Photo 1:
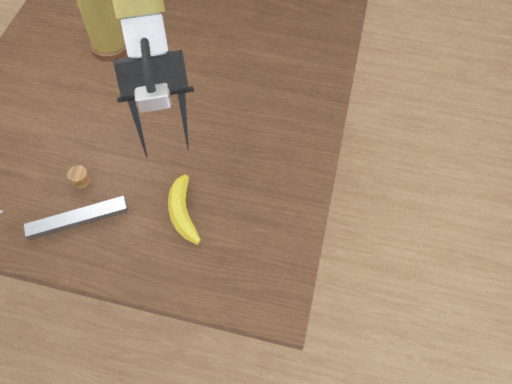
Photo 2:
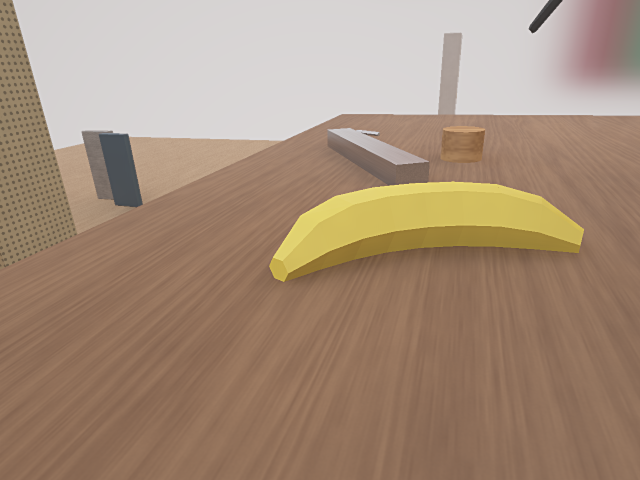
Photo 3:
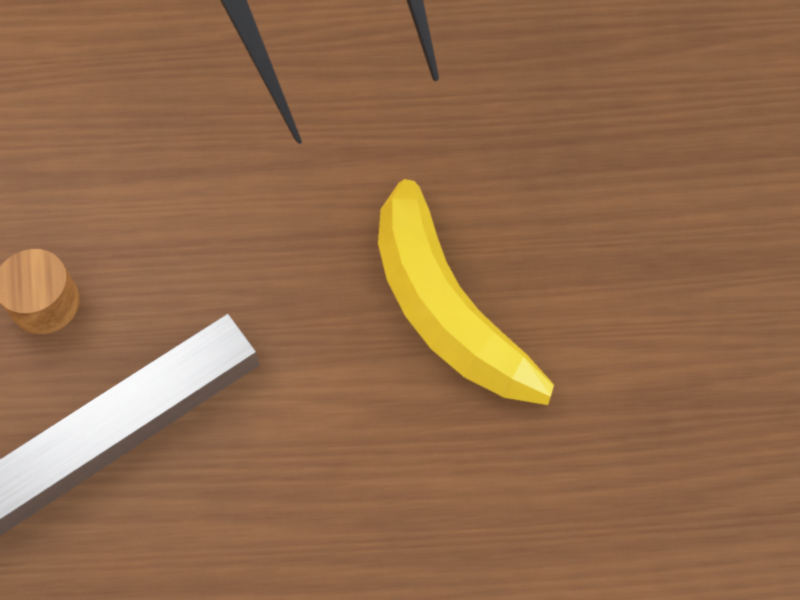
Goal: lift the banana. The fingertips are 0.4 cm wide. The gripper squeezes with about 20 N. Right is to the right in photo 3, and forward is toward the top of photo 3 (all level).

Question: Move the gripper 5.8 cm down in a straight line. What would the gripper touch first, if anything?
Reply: Nothing
